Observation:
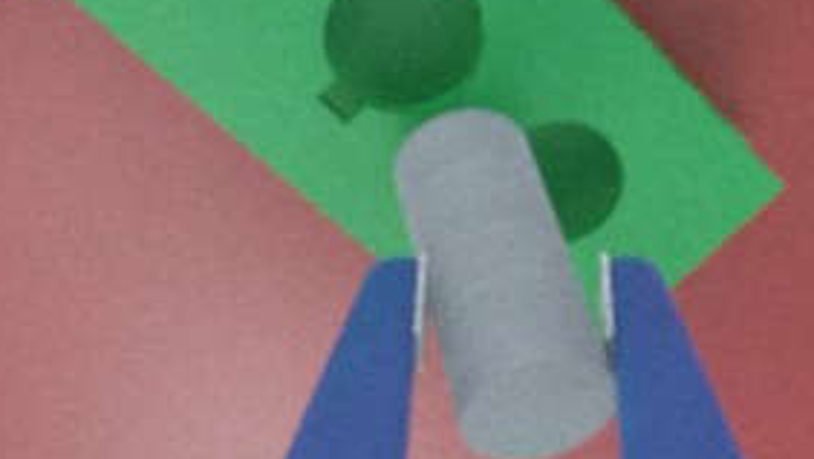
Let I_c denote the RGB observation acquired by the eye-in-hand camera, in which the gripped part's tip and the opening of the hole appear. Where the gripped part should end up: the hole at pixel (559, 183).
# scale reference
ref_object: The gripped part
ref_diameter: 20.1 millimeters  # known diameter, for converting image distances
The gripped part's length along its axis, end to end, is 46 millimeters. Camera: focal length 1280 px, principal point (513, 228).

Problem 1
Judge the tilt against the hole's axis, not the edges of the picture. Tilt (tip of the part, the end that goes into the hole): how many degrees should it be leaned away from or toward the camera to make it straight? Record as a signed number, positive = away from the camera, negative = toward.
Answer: 21.6°

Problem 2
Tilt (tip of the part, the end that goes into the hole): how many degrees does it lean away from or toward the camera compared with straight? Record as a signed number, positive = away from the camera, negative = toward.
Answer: -21.6°

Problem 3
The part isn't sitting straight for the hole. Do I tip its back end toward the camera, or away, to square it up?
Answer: Toward

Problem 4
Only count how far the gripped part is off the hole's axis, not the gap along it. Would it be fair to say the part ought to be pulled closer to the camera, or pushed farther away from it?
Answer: pushed

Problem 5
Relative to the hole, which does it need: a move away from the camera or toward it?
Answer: away

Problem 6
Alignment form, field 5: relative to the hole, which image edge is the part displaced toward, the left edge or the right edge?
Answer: Left edge

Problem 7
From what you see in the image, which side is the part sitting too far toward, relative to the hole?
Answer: The left

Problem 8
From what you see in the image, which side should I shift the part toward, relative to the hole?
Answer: The right
